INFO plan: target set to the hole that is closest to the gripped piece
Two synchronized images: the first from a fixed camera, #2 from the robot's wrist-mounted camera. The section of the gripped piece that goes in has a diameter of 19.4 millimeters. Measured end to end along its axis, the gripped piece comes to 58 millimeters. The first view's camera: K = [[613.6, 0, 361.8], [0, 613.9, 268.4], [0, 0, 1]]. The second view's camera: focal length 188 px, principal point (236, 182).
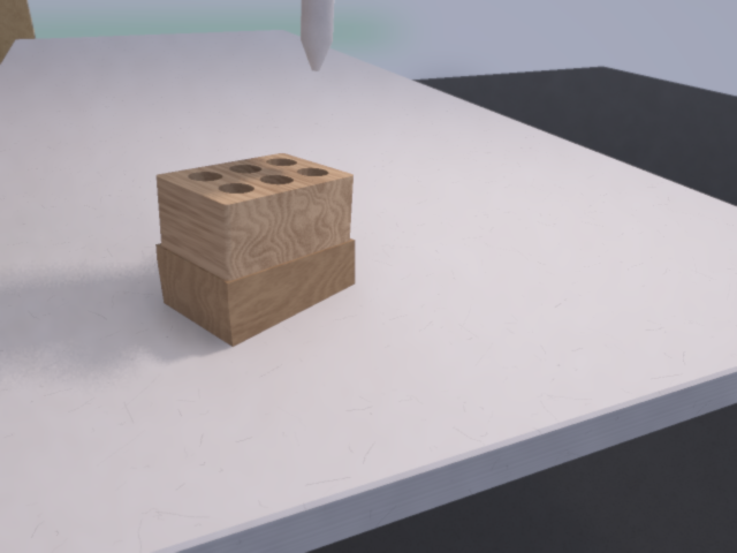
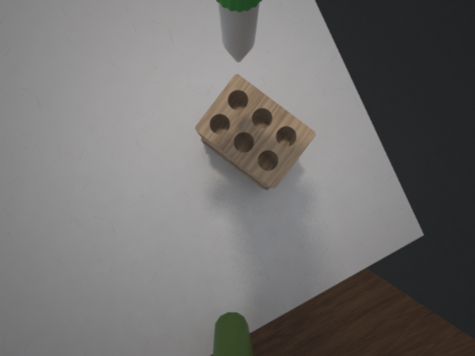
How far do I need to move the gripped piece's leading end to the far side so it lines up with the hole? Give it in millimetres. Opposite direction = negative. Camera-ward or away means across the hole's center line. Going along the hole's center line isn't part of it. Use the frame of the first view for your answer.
0
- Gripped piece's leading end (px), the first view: (315, 70)
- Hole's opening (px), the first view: (312, 172)
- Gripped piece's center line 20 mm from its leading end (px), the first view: (316, 35)
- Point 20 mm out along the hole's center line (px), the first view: (313, 141)
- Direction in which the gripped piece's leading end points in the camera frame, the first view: [-0.06, 0.91, 0.41]
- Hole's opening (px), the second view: (238, 100)
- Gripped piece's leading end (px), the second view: (238, 58)
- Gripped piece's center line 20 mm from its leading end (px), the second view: (238, 35)
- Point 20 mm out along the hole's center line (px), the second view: (238, 90)
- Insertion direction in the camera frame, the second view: [0.00, 0.01, 1.00]
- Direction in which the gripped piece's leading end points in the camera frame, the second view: [0.00, 0.01, 1.00]
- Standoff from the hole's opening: 64 mm
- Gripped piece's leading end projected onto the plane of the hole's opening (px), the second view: (238, 100)
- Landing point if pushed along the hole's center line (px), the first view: (312, 172)
